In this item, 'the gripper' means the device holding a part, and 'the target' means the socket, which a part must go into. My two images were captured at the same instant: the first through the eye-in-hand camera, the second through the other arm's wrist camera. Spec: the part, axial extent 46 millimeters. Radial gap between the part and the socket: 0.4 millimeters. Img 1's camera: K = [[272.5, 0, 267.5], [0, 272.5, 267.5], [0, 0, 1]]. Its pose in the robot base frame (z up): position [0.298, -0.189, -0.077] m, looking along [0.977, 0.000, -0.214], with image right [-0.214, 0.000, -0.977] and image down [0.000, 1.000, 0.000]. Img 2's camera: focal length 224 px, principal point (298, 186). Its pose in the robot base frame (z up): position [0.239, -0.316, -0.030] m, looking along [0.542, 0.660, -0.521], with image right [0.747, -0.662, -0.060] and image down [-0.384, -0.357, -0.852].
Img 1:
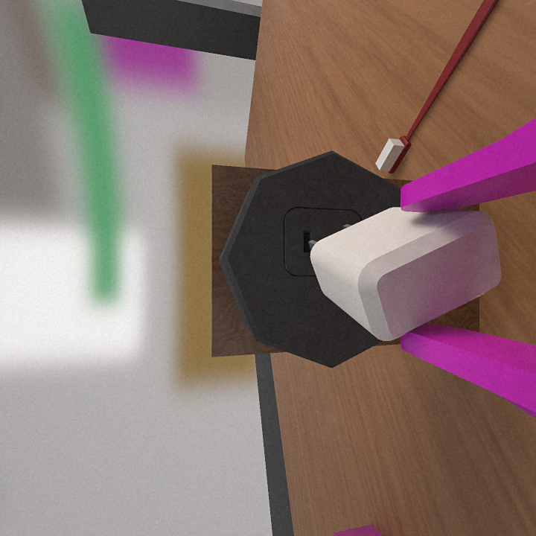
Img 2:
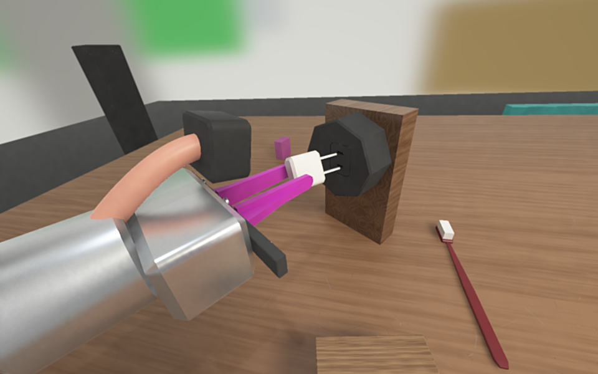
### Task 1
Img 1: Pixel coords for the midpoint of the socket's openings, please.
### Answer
(324, 242)
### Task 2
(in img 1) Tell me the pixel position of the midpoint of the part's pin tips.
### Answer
(330, 241)
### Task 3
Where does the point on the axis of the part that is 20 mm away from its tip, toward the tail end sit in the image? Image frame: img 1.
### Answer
(362, 252)
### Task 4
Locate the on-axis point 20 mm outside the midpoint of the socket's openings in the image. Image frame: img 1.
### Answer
(354, 235)
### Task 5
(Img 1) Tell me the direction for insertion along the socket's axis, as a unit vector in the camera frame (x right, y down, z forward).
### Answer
[-0.21, 0.00, 0.98]
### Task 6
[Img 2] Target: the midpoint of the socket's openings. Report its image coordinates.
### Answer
(339, 159)
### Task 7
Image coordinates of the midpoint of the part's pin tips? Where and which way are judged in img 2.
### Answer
(336, 161)
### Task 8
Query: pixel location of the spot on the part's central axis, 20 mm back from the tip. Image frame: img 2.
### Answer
(317, 166)
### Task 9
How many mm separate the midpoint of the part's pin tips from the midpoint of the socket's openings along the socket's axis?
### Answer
4.3 mm
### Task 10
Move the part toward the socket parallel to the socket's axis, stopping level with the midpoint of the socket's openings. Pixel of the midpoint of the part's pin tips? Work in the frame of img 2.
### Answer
(339, 159)
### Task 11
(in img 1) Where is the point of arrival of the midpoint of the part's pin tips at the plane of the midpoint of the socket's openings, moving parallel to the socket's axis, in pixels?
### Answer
(324, 242)
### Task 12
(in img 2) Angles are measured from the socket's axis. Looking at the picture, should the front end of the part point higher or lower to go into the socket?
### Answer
higher
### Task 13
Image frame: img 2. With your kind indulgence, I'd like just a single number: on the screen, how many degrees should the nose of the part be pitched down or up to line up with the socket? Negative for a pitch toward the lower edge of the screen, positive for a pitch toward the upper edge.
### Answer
+8°
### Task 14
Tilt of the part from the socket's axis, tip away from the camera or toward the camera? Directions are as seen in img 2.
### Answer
toward
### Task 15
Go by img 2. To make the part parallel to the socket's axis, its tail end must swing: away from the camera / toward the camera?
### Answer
toward
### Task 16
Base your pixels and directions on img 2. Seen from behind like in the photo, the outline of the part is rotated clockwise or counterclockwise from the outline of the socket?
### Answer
counterclockwise
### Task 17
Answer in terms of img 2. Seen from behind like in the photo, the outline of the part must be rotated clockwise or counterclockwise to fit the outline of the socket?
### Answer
clockwise
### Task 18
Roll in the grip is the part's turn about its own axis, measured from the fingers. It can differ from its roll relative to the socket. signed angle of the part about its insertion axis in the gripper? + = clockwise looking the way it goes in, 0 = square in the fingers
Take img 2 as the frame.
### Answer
-25°
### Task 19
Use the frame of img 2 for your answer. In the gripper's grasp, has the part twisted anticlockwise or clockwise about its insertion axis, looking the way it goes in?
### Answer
Anticlockwise
